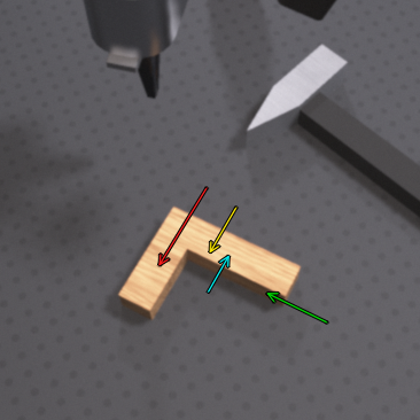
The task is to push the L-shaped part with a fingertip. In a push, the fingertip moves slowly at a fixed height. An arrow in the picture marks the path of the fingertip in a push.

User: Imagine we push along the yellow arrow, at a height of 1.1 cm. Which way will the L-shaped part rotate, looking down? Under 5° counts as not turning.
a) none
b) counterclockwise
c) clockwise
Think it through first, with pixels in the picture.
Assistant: The push goes from (236, 207) to (210, 251).
In the picture, it goes mostly down.
The center of mass is at (203, 262).
The push's line passes through the center of mass.
Pushing down, through the center of mass, slides it with almost no turn.
Answer: a
